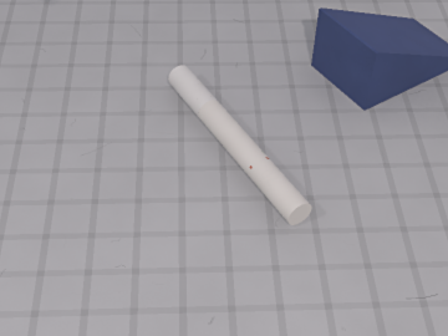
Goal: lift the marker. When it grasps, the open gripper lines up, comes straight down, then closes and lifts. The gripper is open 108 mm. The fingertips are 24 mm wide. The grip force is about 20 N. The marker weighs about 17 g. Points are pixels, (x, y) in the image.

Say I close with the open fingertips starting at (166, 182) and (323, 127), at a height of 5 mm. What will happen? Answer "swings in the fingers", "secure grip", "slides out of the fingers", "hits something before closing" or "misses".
secure grip
